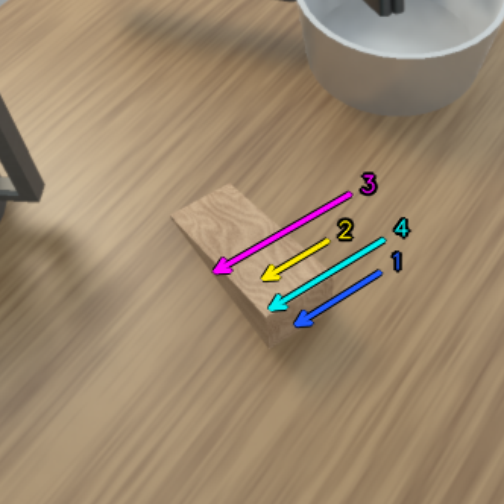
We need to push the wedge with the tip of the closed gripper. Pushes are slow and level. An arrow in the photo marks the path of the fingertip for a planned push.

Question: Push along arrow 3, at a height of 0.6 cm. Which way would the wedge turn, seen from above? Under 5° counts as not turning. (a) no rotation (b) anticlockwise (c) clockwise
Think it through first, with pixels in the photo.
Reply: The push goes from (349, 194) to (216, 271).
In the photo, it goes mostly left.
The center of mass is at (261, 268). Projected to the push's height, it's at (261, 274).
The push's line passes above the center of mass.
Pushing left, above the center of mass, turns it counterclockwise.
Answer: b
